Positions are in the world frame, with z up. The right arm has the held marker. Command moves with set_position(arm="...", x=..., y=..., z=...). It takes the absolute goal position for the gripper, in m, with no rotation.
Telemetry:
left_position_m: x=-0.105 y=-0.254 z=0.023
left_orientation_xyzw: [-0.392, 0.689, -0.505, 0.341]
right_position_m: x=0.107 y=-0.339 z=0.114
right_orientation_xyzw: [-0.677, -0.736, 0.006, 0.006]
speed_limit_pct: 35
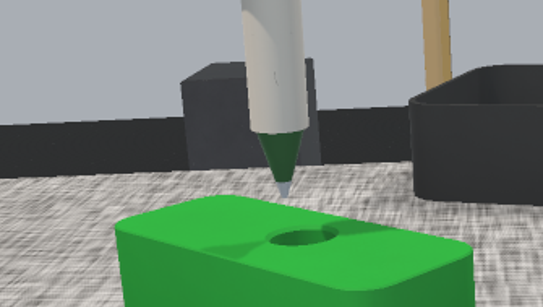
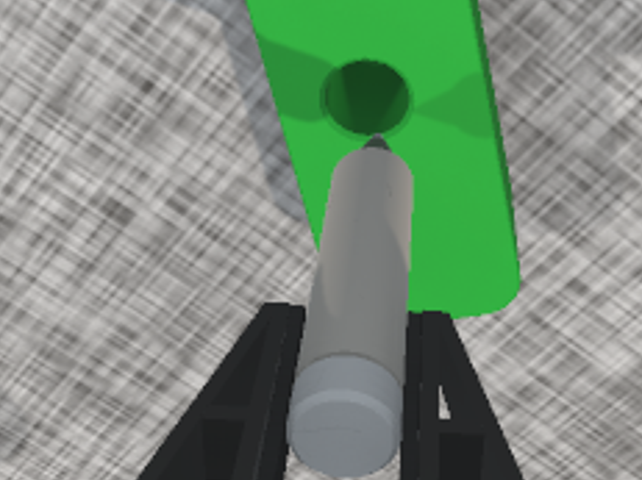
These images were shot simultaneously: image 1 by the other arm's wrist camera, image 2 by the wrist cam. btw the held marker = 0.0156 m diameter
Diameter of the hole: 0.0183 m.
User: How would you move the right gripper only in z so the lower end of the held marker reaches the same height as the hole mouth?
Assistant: set_position(arm="right", x=0.107, y=-0.339, z=0.103)
